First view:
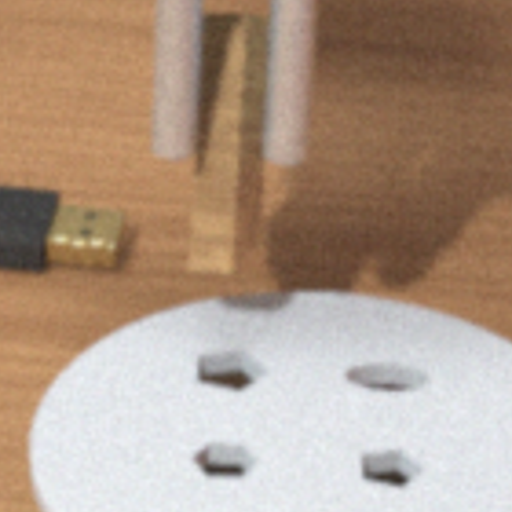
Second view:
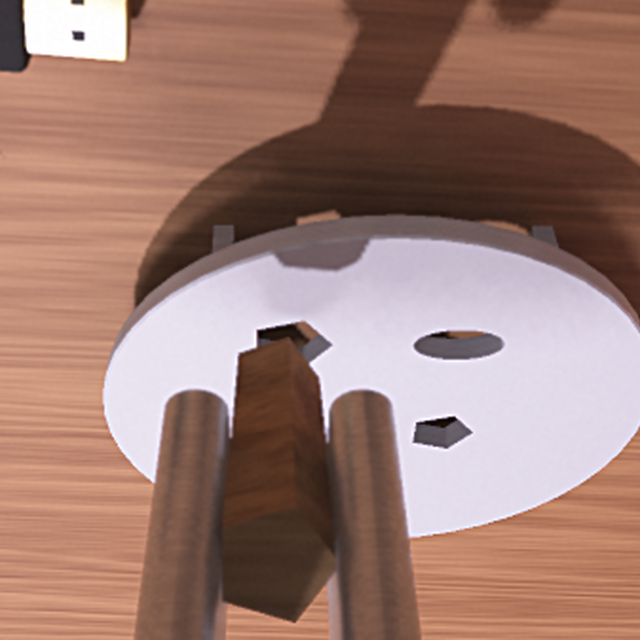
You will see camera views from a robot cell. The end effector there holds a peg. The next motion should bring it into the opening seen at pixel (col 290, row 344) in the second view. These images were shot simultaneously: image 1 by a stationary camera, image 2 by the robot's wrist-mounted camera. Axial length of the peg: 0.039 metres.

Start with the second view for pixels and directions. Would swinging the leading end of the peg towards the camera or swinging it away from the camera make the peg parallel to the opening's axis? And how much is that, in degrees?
towards, 33 degrees

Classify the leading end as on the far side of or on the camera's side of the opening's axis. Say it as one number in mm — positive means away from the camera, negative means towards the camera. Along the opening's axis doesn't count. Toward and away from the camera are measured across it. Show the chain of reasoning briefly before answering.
The second view: leading end at (274, 378), opening at (290, 344)
The first view: leading end at (219, 272), opening at (229, 370)
Let g be the gap along the axis, d the offset away from the second view's camera, and s the offset to the right in the second view
s ≈ -2.2 mm
In the second view it looks 4.2 mm out along the axis: 0.82 g + 0.57 d + 0.01 s = 4.2
In the first view it looks 15.1 mm out along the axis: 0.83 g - 0.55 d = 15.1
Solving: g = 11.8 mm, d = -9.6 mm
Answer: -9.6
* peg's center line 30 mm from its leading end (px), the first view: (231, 77)
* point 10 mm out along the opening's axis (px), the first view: (232, 315)
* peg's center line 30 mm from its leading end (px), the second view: (275, 507)
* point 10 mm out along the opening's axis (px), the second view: (291, 406)
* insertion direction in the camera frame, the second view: [-0.01, -0.63, 0.77]
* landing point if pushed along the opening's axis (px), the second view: (275, 304)
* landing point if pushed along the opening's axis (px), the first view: (216, 335)
